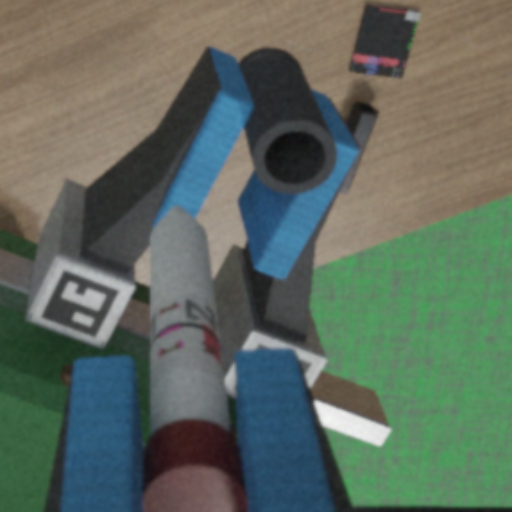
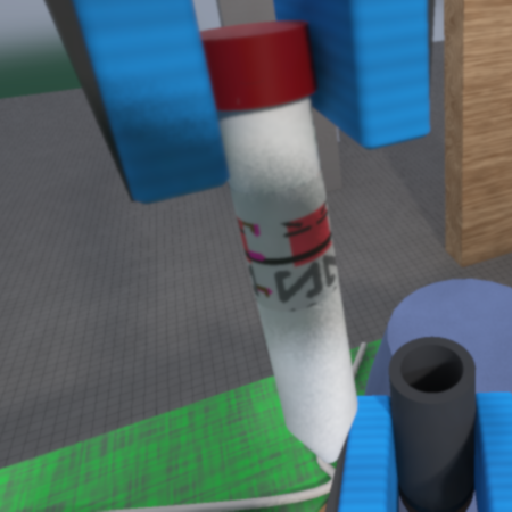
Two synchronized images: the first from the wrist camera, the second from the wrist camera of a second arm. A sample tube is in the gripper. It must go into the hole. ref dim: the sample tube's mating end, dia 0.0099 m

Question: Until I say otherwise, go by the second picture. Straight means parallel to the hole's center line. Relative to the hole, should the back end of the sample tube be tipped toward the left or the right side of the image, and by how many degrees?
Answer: Toward the right side, 2 degrees
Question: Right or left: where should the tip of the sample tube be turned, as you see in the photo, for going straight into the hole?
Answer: left
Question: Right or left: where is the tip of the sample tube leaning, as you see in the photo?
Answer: right
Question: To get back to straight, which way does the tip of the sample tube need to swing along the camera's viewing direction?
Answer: Away from the camera
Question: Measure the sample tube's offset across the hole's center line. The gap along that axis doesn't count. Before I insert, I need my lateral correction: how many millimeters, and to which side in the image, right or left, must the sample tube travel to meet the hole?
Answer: 17.0 mm, right
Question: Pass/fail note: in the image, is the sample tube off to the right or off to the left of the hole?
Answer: Off to the left
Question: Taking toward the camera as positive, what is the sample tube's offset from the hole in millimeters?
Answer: 15.8 mm
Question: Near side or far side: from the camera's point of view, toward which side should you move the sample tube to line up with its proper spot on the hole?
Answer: Far side
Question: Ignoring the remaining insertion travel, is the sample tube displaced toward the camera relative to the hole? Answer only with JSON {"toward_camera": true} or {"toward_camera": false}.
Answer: {"toward_camera": true}
